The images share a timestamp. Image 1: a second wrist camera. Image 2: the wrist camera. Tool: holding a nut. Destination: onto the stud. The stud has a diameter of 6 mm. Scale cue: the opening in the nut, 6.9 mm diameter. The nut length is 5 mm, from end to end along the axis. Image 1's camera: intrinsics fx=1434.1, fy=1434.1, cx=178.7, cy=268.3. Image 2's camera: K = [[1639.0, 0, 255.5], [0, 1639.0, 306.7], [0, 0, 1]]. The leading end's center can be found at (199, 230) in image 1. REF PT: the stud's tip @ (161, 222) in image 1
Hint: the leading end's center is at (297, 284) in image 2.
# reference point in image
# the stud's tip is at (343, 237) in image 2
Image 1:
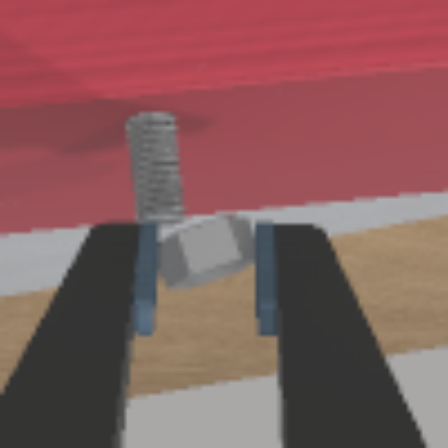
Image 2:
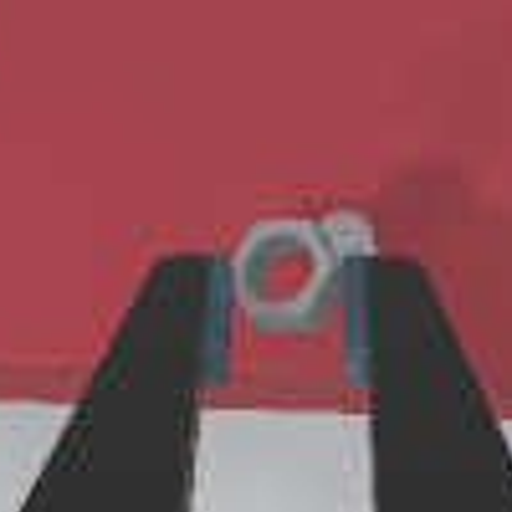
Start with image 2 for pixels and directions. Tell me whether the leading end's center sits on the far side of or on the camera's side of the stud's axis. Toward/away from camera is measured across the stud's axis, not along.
camera's side
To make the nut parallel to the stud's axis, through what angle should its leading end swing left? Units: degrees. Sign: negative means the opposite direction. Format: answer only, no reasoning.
11
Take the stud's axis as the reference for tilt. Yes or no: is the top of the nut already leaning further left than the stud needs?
yes
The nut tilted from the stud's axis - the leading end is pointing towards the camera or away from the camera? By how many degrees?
towards, 5°
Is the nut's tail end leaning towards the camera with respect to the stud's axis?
no
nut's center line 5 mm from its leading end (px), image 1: (214, 273)
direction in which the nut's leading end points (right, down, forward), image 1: [-0.31, -0.94, 0.15]
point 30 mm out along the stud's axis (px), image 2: (308, 116)
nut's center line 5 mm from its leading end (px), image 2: (279, 268)
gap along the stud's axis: 2.5 mm
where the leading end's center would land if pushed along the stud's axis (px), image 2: (300, 292)
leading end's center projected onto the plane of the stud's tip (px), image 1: (197, 208)
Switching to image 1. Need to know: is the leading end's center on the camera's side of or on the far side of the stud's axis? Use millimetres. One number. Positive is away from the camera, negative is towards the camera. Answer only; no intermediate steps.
-5.6
